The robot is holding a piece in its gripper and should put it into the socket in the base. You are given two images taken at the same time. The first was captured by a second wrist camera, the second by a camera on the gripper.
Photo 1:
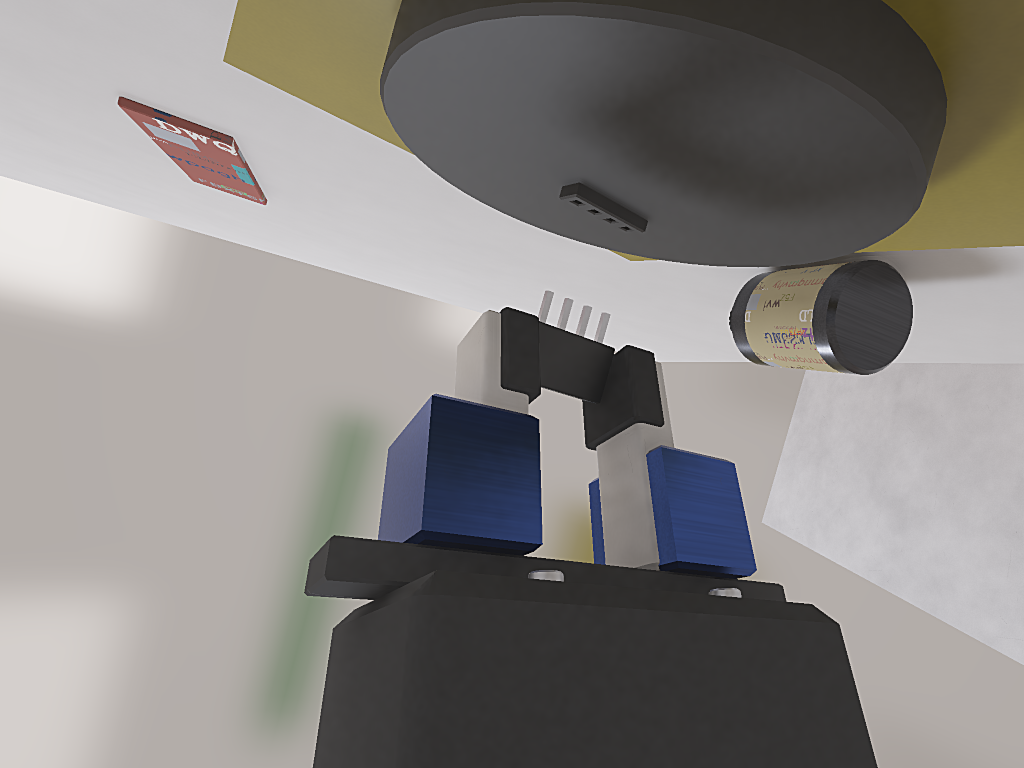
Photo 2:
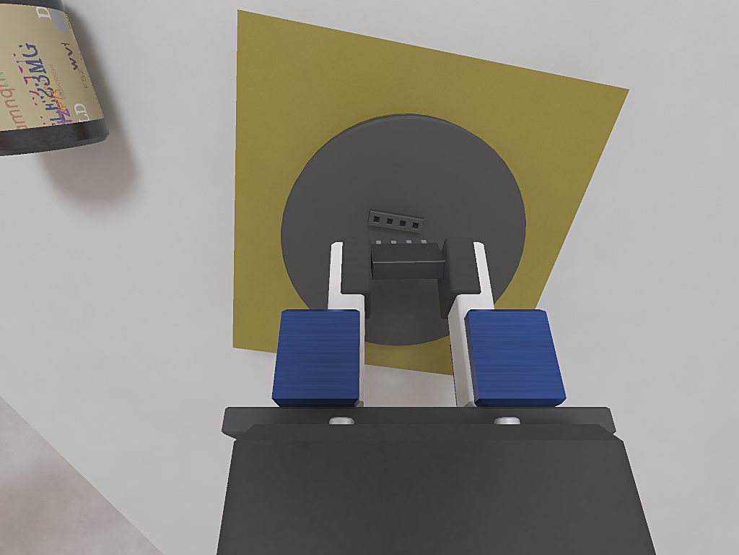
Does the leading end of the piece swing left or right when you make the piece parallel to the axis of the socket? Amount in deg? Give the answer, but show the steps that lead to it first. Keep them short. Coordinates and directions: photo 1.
Leading end at [578, 302]
20 mm back along its center line: [554, 388]
If it were straight, that would be at [554, 388]
The difference has a component of 0.6 px left
At about 4.47 px/mm, that's 0.6 / 4.47 = 0.1 mm
Its back end leans asin(0.1 / 20) = 0° that way
So: 0°
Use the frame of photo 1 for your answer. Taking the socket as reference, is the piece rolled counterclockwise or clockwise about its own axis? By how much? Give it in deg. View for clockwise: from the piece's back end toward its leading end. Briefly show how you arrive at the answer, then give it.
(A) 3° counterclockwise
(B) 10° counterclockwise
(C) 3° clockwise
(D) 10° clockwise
Across its leading end, its midline runs from [546, 290] to [608, 314]
Matched to the socket, that would run from [550, 290] to [605, 314]
So it's rolled about 10° counterclockwise
So: B
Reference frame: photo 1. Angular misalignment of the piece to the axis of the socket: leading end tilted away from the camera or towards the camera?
Away
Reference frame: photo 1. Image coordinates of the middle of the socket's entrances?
[602, 216]
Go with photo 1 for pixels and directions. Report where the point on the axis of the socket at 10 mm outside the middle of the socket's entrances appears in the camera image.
[590, 260]
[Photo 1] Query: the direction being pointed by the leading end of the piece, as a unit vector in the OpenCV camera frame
[0.28, -0.96, 0.01]
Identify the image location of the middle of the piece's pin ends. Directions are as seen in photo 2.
[400, 242]
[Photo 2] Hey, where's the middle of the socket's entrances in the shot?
[396, 222]
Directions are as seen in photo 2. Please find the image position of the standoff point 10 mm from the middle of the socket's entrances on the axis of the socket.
[398, 232]
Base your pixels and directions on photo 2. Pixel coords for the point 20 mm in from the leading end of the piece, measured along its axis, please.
[408, 270]
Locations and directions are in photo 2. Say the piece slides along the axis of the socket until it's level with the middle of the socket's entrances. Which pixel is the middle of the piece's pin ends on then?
[396, 222]
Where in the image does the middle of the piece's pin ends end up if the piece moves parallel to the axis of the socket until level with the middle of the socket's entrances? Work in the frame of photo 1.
[602, 216]
